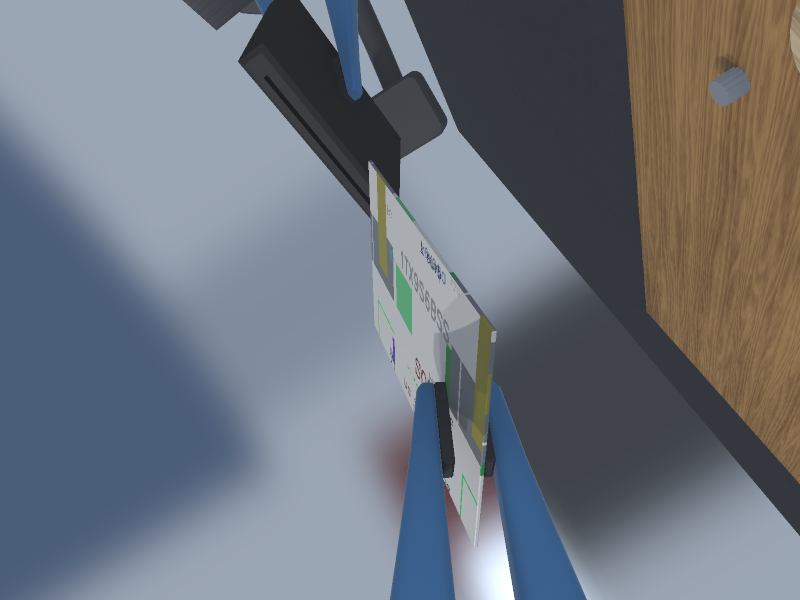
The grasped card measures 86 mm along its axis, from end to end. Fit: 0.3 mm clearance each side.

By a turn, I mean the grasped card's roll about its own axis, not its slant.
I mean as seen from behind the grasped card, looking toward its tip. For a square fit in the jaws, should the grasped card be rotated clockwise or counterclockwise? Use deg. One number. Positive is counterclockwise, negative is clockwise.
-1

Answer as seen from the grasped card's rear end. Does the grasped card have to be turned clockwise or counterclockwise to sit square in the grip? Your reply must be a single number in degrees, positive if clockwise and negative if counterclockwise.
1

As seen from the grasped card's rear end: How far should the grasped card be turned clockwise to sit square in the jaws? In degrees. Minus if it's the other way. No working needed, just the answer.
1
